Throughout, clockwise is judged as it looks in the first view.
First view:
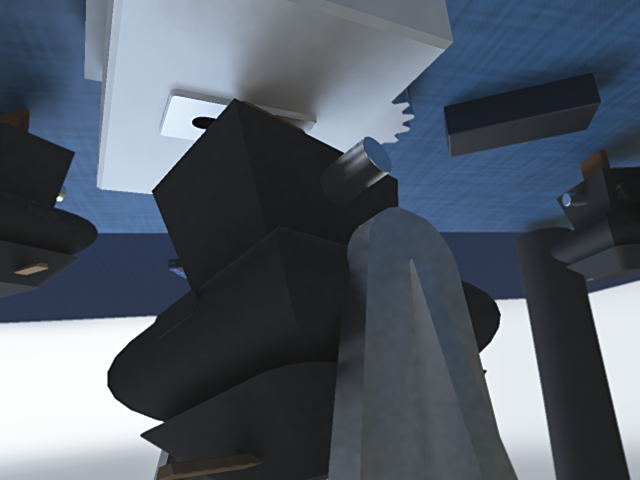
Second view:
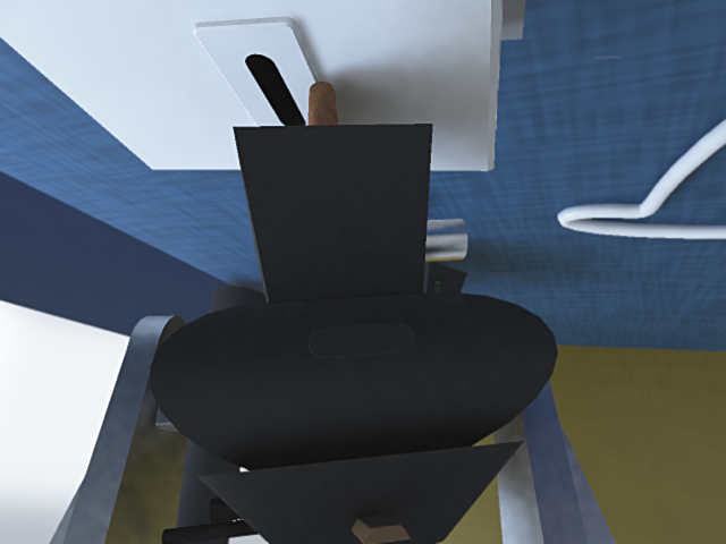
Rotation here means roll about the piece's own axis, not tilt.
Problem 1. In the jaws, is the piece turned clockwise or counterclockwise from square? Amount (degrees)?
clockwise, 8.8°
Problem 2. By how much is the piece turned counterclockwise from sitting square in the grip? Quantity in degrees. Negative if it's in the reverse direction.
-8.8
